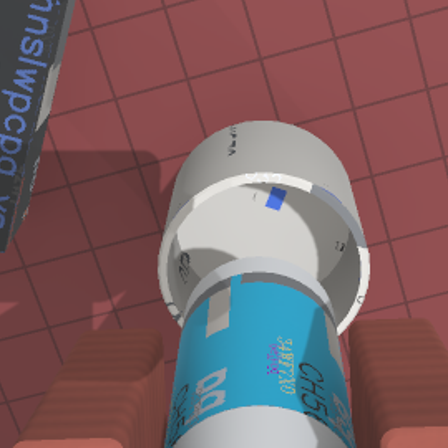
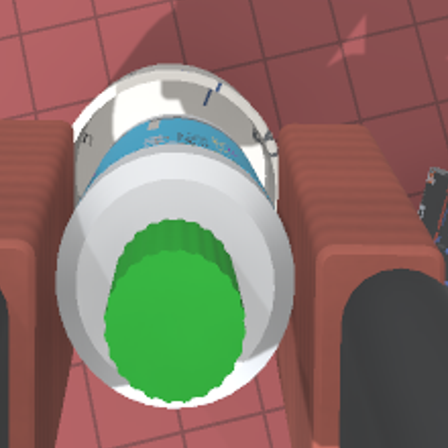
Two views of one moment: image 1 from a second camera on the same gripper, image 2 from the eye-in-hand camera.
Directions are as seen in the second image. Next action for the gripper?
It's lined up and straight, so guide it straight in.

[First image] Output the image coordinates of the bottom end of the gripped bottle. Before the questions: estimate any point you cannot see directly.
(259, 317)

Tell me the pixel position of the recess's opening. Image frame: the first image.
(263, 272)

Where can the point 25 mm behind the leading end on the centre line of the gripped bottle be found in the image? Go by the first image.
(259, 432)

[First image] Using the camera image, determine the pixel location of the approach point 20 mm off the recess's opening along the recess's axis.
(265, 345)

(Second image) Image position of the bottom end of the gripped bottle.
(175, 196)

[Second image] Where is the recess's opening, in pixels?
(169, 189)

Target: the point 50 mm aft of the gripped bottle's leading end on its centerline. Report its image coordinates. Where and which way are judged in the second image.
(174, 305)

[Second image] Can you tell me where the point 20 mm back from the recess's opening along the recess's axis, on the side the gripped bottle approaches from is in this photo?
(168, 216)

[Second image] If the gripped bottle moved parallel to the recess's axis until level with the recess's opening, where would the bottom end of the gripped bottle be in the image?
(175, 182)

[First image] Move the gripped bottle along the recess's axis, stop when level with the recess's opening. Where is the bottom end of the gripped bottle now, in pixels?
(258, 277)

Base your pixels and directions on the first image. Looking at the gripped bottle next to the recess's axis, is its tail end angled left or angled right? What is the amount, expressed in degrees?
0 deg
